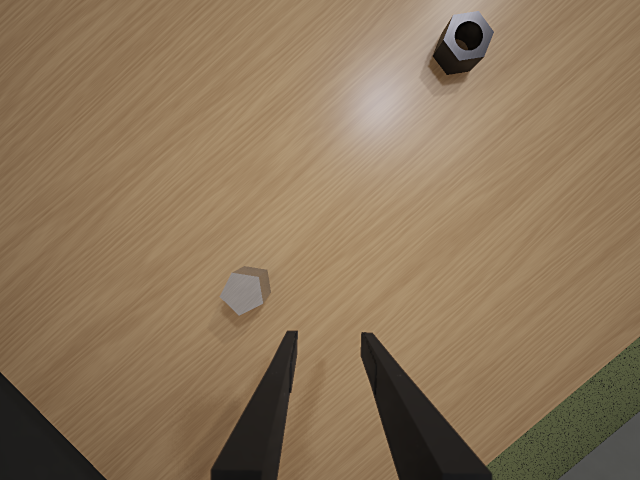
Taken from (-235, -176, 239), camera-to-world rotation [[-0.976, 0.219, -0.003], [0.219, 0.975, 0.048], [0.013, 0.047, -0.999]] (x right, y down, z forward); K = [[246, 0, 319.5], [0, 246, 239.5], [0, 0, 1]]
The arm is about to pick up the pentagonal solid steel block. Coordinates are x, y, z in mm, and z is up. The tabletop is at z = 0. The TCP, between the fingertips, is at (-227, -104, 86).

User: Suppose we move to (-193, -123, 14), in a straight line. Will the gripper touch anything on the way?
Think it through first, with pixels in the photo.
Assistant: Path of the gripper's tip: (329, 343) to (284, 295)
Height above the table: 86 mm to 14 mm
After 60 mm, a finger hits the pentagonal solid steel block at (262, 303).
Answer: Yes.

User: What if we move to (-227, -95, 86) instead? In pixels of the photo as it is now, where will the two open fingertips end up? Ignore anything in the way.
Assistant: (300, 356) and (363, 357)

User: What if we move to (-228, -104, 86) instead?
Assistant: (298, 342) and (361, 343)
